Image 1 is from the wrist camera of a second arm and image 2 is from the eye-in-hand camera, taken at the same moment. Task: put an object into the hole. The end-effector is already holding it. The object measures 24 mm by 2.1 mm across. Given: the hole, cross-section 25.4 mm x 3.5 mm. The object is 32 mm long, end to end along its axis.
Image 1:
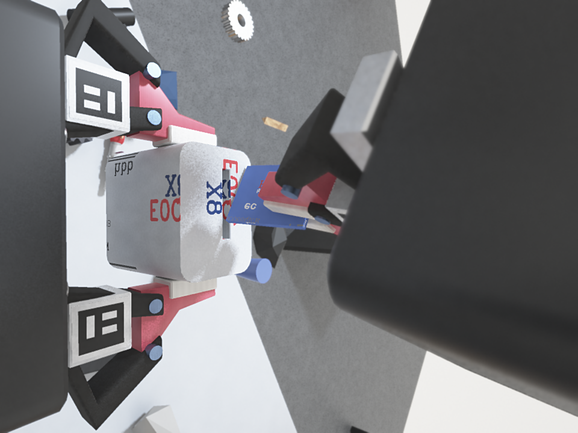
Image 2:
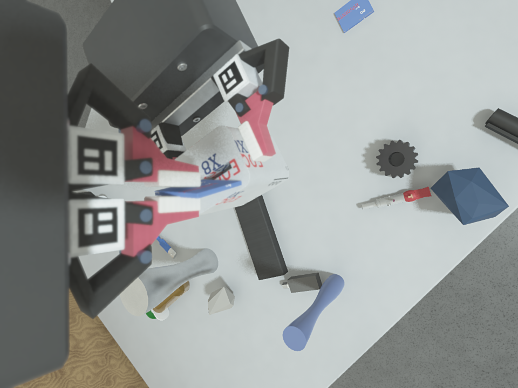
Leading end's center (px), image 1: [237, 193]
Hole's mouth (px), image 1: [226, 204]
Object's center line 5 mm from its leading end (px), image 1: [248, 193]
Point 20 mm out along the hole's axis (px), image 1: [269, 203]
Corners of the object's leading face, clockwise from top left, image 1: [246, 165], [249, 168], [228, 222], [225, 220]
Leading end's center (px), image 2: [221, 182]
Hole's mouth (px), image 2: [212, 176]
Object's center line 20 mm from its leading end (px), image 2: [194, 189]
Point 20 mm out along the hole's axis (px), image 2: [184, 178]
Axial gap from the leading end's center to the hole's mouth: 0.6 mm
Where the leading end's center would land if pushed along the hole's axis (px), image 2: [222, 182]
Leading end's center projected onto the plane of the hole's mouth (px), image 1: [236, 193]

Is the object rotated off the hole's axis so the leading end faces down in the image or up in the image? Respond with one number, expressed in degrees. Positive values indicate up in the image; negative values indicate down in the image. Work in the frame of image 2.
6

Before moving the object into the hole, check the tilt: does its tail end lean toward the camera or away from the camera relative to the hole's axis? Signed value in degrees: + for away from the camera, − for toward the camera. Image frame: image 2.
1

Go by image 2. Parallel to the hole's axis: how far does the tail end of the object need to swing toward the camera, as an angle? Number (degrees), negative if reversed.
1

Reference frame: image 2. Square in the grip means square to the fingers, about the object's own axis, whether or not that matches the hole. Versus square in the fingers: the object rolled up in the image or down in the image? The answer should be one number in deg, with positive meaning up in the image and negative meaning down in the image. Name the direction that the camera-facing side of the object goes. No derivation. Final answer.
-3

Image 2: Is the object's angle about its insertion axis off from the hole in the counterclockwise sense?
No.

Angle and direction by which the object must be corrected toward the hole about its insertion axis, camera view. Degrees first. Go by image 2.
29° counterclockwise

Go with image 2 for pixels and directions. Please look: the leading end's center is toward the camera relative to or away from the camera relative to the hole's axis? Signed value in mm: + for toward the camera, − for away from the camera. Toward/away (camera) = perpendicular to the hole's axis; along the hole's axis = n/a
6.0

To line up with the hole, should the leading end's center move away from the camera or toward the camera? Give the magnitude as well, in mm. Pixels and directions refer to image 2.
Away, 6.0 mm

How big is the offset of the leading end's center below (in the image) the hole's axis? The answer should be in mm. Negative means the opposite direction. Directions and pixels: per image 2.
3.2
